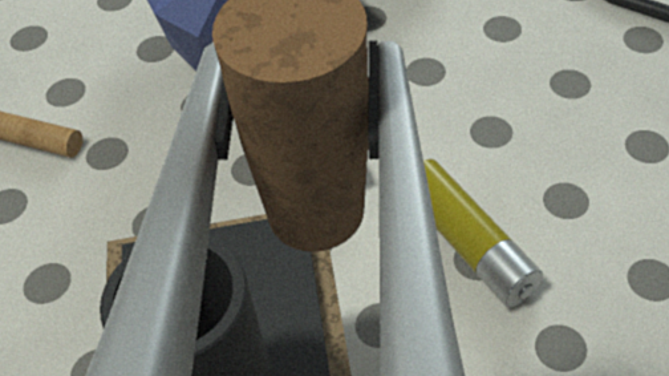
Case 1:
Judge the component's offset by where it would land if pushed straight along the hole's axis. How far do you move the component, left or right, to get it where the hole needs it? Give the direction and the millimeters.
25.2 mm left

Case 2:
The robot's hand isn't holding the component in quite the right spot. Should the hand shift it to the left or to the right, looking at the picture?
It should shift it to the left.

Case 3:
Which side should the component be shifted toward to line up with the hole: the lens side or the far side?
the lens side

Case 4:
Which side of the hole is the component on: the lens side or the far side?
the far side

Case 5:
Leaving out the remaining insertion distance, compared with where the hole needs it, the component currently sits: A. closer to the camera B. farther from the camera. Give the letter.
B
